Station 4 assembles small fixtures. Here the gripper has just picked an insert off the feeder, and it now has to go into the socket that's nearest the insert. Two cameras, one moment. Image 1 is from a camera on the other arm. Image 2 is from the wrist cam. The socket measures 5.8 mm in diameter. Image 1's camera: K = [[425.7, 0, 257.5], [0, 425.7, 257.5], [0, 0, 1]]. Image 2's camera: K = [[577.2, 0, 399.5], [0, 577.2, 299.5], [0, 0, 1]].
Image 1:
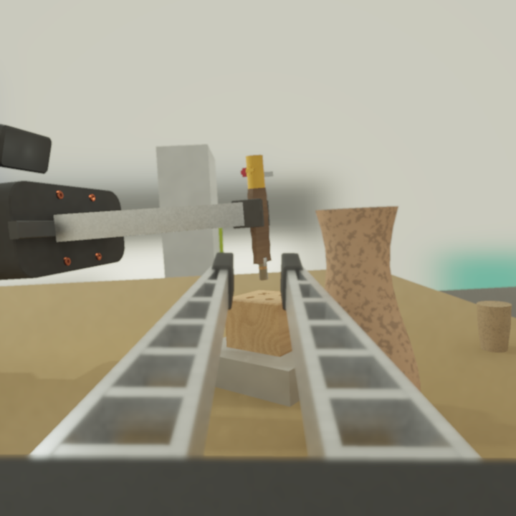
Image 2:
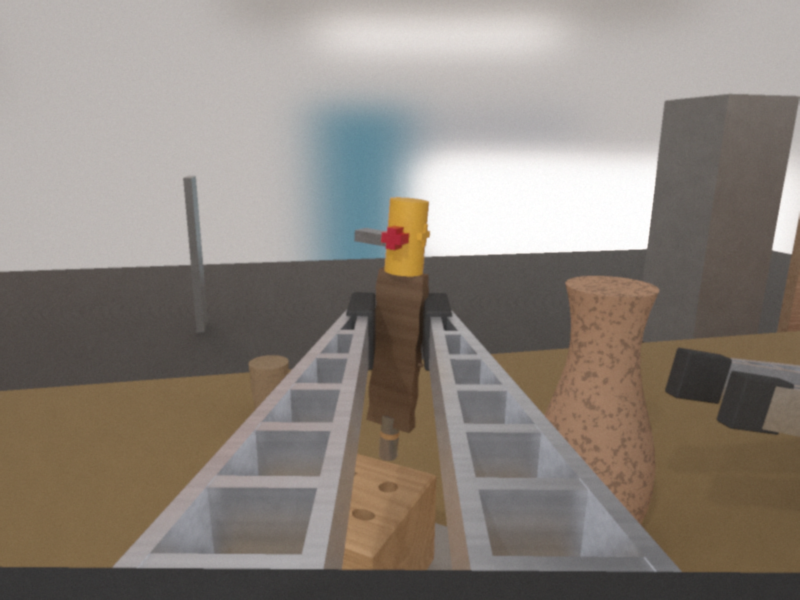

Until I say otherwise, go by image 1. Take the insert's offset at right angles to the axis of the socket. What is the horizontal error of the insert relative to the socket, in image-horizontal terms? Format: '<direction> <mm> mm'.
left 3.0 mm

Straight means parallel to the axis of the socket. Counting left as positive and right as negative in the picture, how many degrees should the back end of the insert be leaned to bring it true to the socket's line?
-2°

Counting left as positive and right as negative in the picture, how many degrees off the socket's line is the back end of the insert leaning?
2°

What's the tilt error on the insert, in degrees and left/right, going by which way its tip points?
2° right

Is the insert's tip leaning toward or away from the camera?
It's leaning away from the camera.

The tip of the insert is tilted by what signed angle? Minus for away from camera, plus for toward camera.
-4°

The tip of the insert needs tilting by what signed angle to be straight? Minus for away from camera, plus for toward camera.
+4°

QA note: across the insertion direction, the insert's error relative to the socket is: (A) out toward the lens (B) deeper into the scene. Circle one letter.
B

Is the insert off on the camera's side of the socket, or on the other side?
the other side

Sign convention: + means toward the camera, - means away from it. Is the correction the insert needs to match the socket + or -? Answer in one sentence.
The correction is +.
